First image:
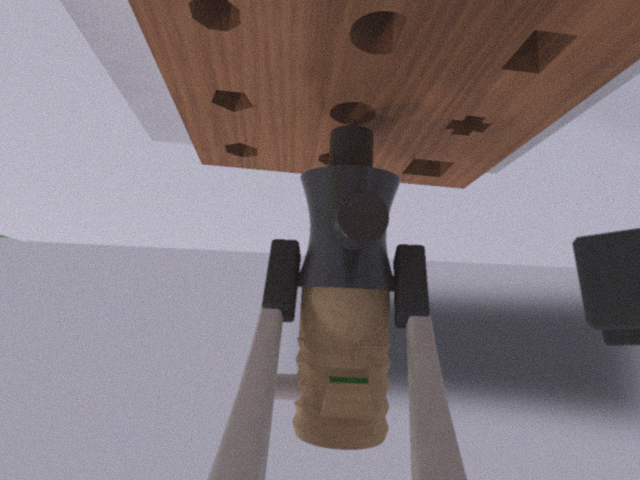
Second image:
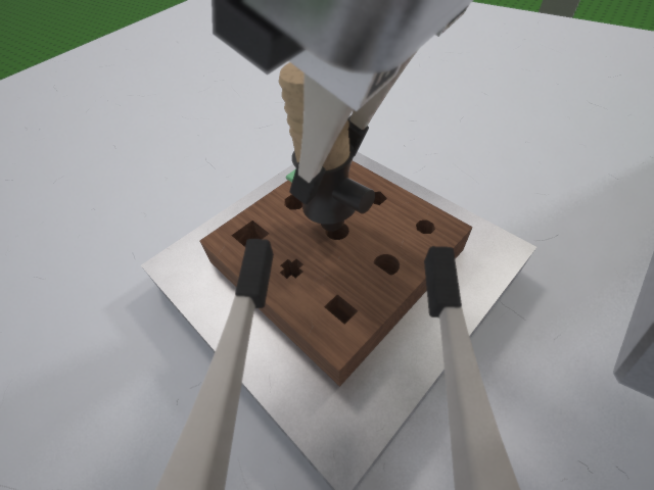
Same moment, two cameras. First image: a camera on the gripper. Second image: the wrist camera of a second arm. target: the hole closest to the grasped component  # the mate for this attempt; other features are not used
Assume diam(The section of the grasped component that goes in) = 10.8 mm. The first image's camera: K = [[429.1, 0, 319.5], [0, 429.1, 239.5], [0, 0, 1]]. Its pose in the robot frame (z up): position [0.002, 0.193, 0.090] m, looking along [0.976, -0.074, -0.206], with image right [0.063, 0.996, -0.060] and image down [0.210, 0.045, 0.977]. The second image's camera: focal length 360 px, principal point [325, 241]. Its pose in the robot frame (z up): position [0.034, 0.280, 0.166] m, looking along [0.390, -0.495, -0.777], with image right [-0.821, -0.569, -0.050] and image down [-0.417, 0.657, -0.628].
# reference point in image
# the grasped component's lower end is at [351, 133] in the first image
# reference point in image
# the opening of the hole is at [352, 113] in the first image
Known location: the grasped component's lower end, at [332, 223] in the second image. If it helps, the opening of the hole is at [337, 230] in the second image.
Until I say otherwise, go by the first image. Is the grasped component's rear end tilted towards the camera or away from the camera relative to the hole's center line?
Away

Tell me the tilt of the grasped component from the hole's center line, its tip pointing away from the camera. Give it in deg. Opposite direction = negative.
-4

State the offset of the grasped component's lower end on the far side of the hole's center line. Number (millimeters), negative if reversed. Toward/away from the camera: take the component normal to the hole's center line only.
2.4

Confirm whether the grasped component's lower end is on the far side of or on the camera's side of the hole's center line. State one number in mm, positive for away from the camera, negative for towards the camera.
2.4

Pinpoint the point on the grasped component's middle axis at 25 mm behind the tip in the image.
[347, 234]

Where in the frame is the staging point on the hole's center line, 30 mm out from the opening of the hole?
[346, 235]

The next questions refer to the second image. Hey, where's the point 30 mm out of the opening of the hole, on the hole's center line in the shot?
[335, 181]

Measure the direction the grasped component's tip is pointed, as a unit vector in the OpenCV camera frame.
[0.11, 0.65, 0.75]

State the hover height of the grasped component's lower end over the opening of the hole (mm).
3.9 mm

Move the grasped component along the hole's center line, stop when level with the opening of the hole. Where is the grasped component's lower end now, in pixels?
[332, 228]

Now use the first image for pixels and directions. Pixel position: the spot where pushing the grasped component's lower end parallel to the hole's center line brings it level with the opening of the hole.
[352, 118]
